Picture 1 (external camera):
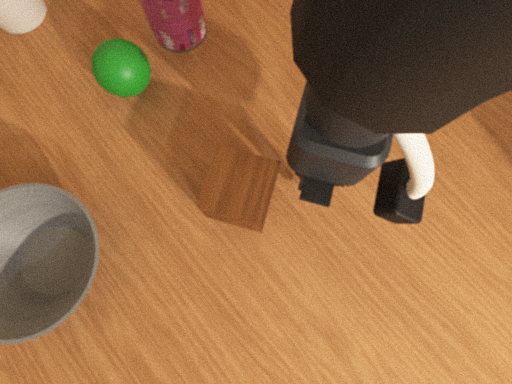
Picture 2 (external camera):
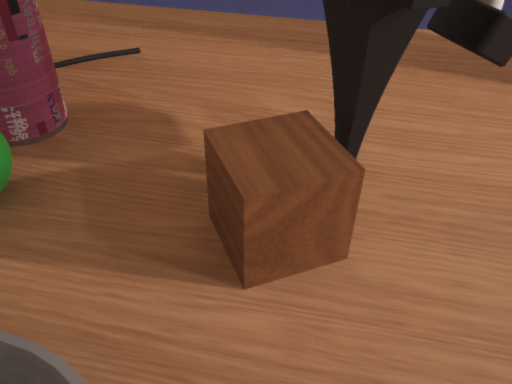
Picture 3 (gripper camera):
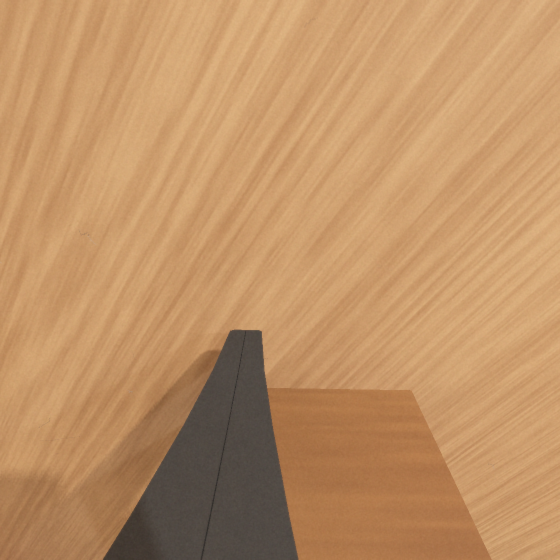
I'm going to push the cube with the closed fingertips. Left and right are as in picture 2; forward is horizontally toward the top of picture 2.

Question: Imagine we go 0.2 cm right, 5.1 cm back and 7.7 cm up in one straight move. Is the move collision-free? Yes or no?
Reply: Yes
